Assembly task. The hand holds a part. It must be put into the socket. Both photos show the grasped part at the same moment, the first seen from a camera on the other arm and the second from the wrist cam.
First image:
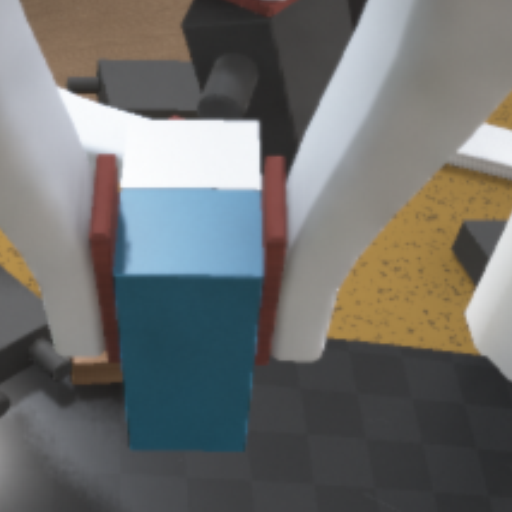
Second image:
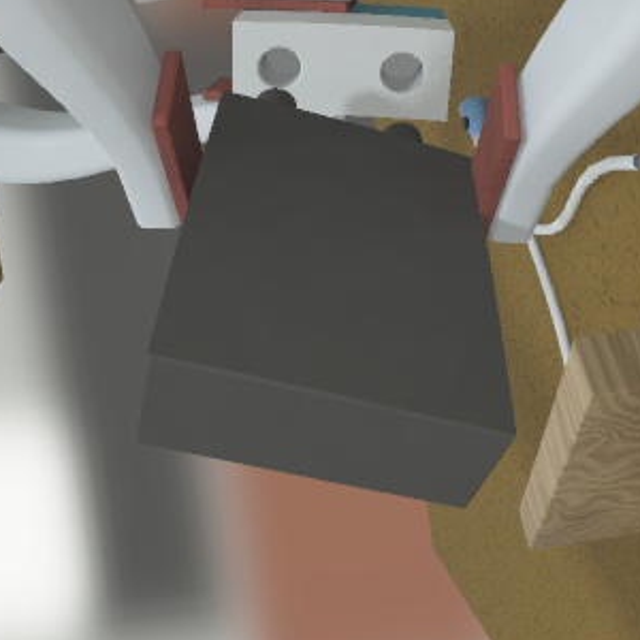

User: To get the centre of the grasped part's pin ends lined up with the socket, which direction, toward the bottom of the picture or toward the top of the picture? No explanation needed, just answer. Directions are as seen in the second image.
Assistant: up

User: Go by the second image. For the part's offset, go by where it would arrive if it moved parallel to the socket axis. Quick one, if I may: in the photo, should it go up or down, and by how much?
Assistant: Up, 6.4 mm

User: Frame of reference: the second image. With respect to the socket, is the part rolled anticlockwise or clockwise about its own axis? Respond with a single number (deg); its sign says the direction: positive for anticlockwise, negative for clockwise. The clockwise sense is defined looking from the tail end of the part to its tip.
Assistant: -15

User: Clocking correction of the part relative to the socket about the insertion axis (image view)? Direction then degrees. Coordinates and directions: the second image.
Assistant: CCW 15 deg

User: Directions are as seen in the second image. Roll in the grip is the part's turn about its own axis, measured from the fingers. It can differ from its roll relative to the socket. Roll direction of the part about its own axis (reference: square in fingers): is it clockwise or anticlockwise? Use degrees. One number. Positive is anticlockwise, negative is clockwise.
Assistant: -15

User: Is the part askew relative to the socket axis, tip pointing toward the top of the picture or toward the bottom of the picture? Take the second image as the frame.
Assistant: up

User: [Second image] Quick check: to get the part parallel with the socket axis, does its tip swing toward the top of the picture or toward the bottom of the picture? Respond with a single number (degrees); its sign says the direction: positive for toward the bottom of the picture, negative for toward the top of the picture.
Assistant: 13
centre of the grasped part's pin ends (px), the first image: (234, 170)
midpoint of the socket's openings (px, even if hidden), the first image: (192, 221)
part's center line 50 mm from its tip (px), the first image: (290, 10)
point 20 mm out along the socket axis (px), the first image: (194, 136)
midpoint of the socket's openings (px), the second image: (341, 70)
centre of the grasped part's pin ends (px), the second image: (339, 121)
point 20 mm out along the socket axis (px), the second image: (338, 96)
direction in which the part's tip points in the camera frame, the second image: [0.02, -0.77, 0.64]
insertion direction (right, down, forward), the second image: [0.02, -0.61, 0.79]
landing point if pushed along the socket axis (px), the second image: (340, 103)
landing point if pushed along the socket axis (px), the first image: (235, 222)
